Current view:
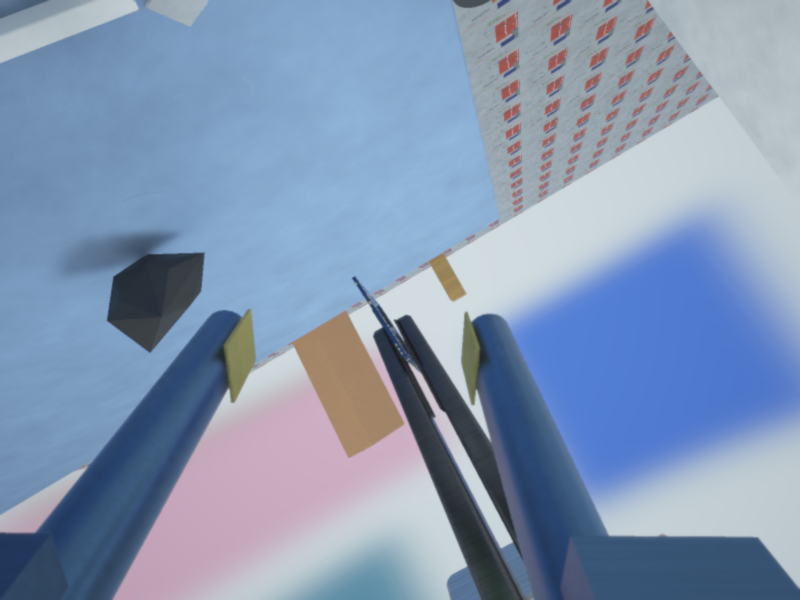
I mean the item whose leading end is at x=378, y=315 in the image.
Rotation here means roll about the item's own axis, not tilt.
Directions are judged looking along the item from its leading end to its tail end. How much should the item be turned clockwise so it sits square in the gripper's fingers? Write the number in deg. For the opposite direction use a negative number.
6
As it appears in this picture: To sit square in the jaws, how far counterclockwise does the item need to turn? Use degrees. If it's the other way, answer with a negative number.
-6
